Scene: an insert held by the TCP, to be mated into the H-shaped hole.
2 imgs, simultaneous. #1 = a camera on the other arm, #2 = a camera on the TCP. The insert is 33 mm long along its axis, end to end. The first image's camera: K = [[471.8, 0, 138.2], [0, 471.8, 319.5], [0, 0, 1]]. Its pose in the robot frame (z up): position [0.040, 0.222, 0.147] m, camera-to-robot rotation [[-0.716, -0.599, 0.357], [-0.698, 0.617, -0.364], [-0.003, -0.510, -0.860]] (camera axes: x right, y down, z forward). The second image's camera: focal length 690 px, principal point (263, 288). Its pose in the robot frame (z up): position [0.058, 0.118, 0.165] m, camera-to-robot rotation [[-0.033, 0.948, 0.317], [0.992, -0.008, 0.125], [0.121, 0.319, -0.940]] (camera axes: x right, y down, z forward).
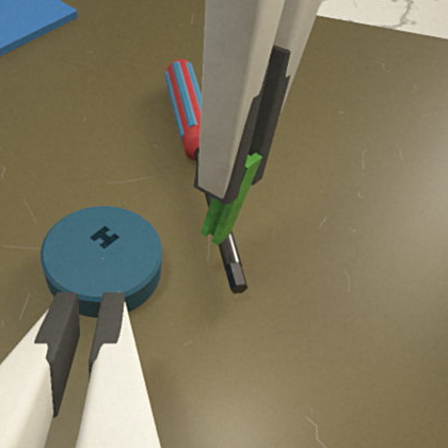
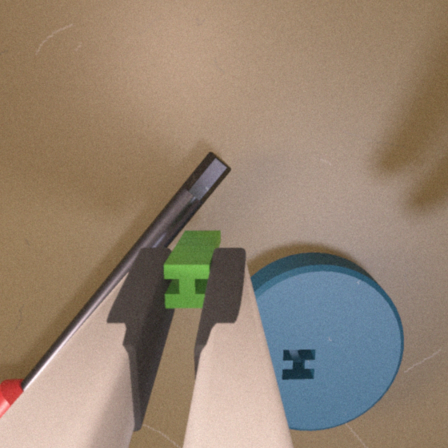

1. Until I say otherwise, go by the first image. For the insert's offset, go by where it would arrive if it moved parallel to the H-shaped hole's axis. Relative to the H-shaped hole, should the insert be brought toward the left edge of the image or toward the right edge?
It should be brought toward the left edge.

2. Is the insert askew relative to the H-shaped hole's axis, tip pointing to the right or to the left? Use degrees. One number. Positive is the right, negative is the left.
-7

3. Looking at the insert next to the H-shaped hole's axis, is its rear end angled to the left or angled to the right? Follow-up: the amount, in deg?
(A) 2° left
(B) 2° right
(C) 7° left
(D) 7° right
D

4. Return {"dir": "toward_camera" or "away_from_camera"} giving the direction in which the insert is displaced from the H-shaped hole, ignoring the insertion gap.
{"dir": "toward_camera"}

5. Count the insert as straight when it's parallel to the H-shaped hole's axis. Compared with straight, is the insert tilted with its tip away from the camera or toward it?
It's tilted with its tip toward the camera.

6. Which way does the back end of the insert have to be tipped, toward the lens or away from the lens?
Toward the lens

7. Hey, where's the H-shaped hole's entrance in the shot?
(104, 237)

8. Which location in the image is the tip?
(215, 234)

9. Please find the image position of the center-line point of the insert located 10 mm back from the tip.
(222, 213)

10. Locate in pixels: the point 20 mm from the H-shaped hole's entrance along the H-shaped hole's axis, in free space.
(100, 197)

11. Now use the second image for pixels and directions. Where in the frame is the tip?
(203, 247)

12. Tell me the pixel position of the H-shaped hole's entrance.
(298, 364)

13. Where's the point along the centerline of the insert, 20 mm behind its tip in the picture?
(194, 268)

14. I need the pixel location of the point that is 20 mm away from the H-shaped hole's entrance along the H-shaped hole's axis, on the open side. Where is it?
(314, 403)

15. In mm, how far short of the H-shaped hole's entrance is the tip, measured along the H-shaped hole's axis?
8 mm

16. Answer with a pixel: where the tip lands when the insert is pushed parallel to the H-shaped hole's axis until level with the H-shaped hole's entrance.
(202, 238)

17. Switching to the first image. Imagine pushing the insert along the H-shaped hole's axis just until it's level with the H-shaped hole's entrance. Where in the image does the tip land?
(212, 247)

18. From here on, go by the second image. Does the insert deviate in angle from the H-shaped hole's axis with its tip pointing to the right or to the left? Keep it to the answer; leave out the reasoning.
right

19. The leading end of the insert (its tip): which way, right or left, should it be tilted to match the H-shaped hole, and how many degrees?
Left, 6°

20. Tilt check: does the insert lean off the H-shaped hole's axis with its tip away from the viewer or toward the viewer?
away

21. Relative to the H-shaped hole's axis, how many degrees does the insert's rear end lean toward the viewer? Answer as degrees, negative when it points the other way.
6
